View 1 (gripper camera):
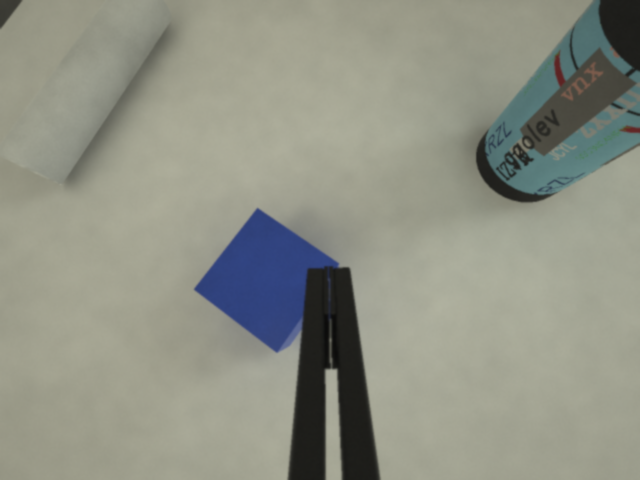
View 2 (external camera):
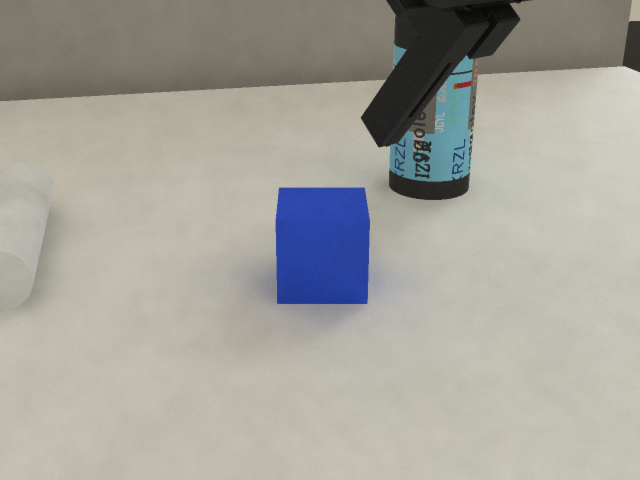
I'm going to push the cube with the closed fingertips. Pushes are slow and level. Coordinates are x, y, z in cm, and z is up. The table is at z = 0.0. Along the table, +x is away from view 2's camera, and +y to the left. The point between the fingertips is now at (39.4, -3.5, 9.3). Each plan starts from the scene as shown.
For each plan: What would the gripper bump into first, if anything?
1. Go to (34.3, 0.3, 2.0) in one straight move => The cube
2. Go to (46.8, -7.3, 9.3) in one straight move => Nothing
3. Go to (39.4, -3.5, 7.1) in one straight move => Nothing
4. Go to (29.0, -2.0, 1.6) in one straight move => Nothing
